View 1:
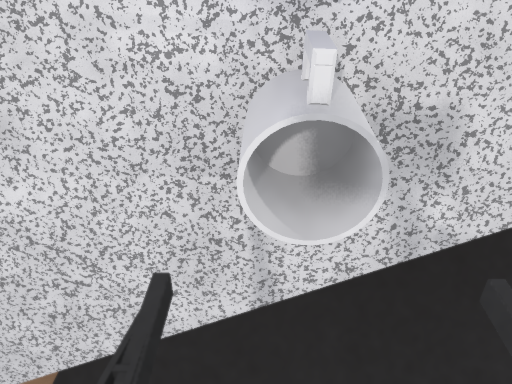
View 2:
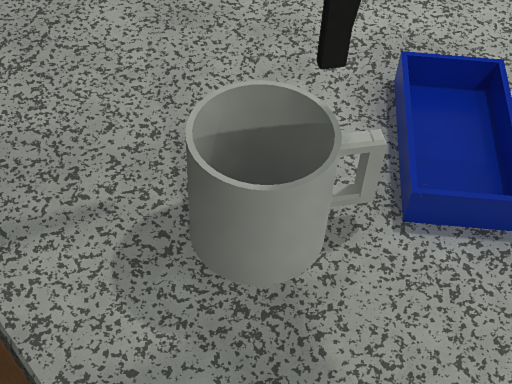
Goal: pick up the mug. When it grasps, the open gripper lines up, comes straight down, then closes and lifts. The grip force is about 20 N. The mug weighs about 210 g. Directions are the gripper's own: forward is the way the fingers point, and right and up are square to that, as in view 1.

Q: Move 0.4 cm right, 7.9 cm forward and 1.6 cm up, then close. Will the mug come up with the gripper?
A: No.

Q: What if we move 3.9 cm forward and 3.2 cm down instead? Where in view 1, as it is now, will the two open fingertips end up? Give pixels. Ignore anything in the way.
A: (196, 274) and (425, 279)

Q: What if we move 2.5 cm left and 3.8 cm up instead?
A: (76, 190) and (432, 195)
